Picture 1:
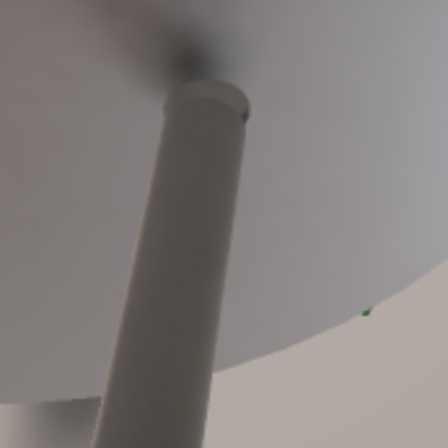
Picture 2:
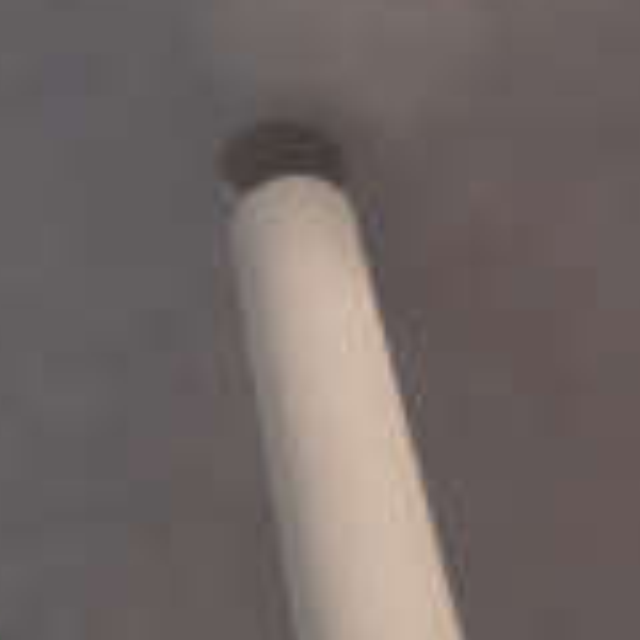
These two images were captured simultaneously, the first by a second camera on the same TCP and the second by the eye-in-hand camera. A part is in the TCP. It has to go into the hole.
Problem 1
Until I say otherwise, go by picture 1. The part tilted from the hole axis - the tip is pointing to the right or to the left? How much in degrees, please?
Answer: 10 degrees right

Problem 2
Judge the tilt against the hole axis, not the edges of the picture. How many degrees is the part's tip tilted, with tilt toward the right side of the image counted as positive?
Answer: 10°

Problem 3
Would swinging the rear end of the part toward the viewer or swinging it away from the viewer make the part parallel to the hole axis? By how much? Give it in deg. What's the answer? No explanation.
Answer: 3 degrees away

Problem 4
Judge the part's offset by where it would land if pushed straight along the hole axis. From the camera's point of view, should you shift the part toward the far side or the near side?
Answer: The far side

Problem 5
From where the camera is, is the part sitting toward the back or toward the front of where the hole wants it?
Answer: front
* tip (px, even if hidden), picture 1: (205, 123)
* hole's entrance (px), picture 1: (206, 111)
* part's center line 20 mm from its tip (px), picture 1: (174, 297)
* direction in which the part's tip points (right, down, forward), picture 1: [0.17, -0.58, 0.79]
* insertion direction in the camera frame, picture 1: [0.00, -0.62, 0.78]
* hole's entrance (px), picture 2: (283, 172)
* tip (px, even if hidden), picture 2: (291, 218)
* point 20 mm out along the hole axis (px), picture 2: (263, 397)
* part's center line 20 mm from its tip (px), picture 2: (340, 453)
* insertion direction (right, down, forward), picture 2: [-0.01, -0.50, 0.86]
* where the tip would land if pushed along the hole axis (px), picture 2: (293, 189)
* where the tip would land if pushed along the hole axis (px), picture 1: (203, 100)
